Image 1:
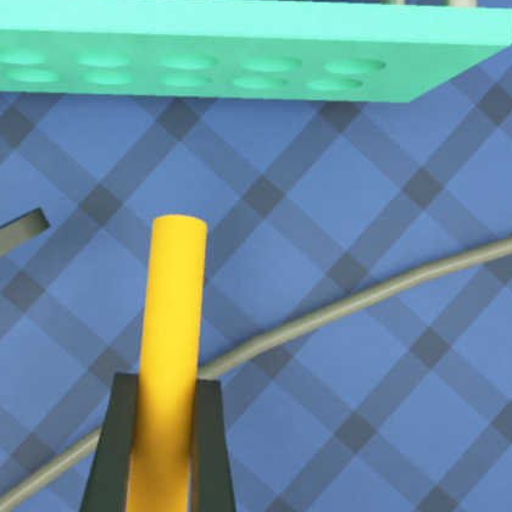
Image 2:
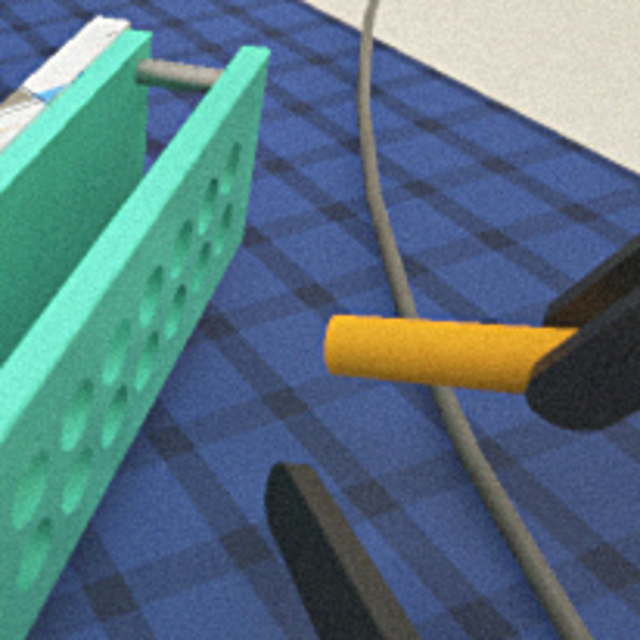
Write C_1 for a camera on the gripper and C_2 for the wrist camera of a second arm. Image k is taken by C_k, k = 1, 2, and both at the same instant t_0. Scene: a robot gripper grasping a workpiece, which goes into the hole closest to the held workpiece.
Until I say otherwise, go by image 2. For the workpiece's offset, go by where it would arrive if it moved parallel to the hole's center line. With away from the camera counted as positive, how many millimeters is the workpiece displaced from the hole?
-2 mm
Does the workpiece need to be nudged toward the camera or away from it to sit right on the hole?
Away from it
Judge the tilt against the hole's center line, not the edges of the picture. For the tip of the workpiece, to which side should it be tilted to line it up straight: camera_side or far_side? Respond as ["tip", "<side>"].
["tip", "camera_side"]
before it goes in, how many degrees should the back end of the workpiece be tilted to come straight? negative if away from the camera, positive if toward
-15°
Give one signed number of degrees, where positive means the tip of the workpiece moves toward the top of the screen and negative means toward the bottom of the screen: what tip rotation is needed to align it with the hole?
11
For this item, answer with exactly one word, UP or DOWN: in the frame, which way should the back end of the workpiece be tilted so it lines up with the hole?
DOWN
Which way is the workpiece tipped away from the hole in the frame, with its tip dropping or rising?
dropping
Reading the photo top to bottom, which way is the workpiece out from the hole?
Toward the top
